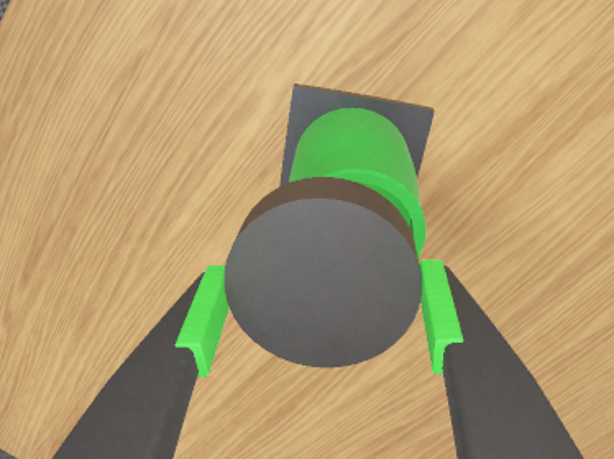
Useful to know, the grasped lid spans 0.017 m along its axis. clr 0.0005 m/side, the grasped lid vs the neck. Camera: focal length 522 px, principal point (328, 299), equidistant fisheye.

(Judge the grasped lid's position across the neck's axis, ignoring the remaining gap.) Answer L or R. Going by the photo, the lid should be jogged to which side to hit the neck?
R

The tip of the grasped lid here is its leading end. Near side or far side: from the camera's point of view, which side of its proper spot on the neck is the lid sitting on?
Near side

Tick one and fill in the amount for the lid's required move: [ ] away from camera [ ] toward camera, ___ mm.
Away from camera, 7.5 mm

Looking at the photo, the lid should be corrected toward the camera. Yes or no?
No

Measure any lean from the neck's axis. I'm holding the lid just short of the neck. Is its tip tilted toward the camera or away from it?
Away from the camera.
